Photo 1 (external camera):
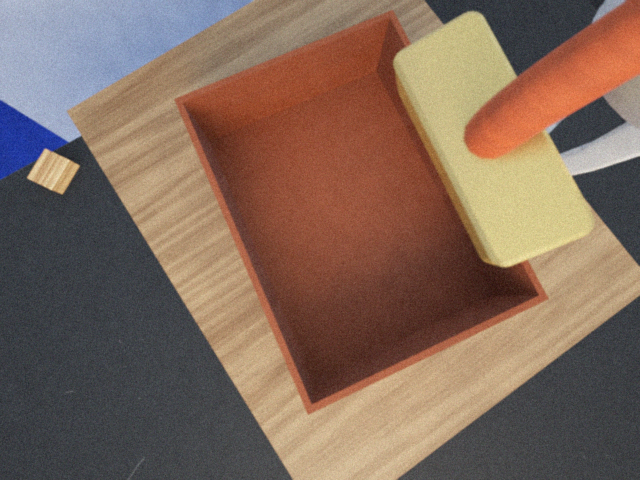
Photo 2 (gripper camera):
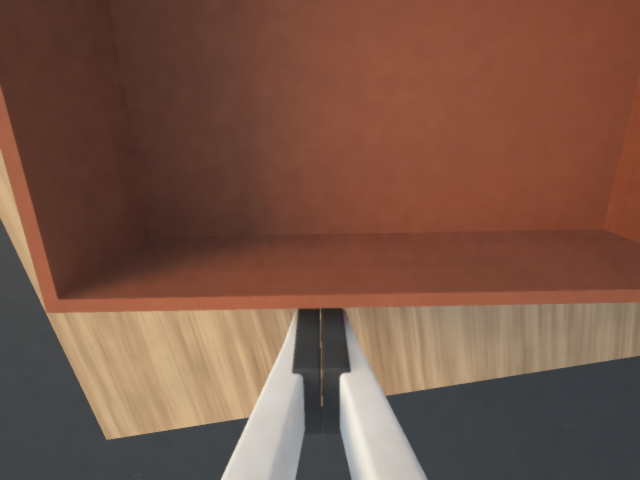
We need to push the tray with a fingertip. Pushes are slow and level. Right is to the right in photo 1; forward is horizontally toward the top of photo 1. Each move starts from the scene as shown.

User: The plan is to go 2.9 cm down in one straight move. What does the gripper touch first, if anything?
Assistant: Nothing

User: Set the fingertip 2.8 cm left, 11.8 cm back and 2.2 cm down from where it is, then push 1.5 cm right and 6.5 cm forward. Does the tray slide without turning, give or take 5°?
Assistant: No

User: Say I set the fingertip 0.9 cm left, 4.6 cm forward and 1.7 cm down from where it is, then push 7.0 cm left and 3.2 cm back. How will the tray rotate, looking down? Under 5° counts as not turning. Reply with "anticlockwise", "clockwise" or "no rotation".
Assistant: anticlockwise

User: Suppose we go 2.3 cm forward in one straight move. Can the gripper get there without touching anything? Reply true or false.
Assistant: true

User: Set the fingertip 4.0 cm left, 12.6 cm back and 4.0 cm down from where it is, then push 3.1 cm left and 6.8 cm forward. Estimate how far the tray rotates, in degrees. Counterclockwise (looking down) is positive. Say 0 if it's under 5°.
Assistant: 0

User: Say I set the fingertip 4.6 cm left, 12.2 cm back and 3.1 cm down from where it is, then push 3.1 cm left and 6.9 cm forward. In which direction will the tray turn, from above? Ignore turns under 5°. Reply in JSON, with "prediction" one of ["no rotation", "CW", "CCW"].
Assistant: {"prediction": "no rotation"}

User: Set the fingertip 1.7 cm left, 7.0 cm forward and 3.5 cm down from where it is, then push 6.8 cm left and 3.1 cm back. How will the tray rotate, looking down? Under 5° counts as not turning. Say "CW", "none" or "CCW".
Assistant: CCW

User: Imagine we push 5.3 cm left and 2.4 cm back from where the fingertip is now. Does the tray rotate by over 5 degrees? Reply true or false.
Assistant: true

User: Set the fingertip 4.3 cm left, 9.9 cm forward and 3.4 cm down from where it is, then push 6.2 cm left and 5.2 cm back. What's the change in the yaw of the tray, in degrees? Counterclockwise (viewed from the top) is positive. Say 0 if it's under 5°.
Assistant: 22

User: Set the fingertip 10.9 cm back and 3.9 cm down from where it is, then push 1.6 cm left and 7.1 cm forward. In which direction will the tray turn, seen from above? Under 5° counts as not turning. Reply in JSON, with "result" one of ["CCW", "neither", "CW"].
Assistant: {"result": "CCW"}

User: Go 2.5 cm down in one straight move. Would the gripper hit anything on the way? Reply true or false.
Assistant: false

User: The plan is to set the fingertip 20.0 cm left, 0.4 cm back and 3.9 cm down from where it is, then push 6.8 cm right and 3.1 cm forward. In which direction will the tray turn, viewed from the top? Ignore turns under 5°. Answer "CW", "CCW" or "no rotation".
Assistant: CW

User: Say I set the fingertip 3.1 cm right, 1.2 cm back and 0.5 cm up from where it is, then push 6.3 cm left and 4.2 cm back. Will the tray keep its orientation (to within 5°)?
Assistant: No.

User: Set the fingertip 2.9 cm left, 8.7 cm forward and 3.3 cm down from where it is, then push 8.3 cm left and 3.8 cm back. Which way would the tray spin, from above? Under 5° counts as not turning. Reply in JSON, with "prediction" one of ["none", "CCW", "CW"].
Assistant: {"prediction": "CCW"}

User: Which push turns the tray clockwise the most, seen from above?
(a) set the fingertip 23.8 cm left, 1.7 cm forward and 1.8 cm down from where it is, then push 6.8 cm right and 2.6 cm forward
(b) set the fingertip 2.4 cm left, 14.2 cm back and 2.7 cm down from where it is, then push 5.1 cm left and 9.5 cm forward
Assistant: (a)
